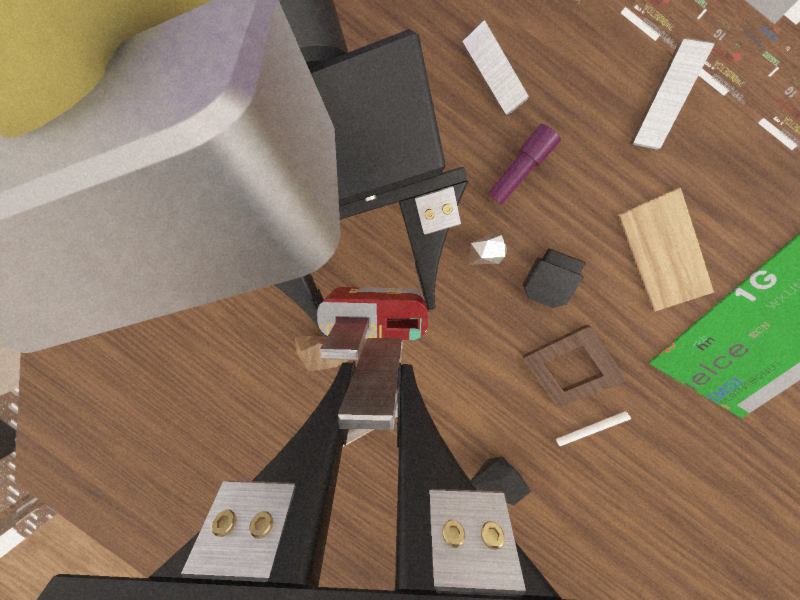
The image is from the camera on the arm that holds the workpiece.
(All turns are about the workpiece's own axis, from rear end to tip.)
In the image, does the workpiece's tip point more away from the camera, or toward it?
Away
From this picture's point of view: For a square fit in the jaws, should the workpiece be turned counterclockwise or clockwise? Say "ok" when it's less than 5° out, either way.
ok
